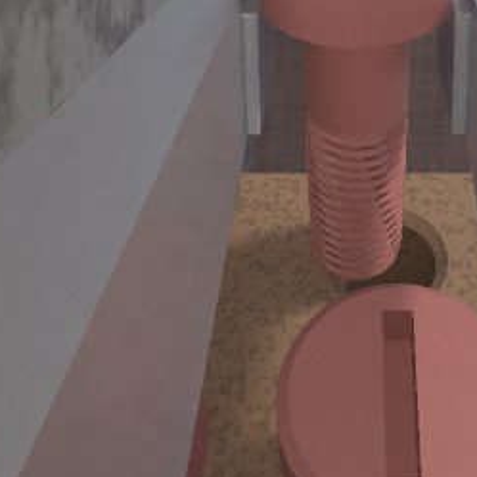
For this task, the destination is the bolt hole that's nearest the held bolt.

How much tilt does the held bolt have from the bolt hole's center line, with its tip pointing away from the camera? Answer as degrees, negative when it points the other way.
0

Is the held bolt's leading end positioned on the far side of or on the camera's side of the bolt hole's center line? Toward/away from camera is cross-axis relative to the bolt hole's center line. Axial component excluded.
far side

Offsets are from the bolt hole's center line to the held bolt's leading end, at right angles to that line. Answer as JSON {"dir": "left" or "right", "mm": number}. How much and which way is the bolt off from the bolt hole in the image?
{"dir": "left", "mm": 5}

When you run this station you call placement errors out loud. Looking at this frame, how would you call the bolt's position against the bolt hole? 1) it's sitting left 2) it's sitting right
1
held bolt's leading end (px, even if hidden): (356, 241)
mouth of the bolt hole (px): (386, 257)
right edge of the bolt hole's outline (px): (436, 259)
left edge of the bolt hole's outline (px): (337, 256)
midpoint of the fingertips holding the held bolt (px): (356, 6)
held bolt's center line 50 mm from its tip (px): (356, 36)
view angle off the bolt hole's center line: 33°
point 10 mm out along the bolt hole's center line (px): (387, 223)
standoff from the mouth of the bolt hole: 3 mm
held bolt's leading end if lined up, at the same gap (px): (387, 246)
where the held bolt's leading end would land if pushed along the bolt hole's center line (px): (356, 252)
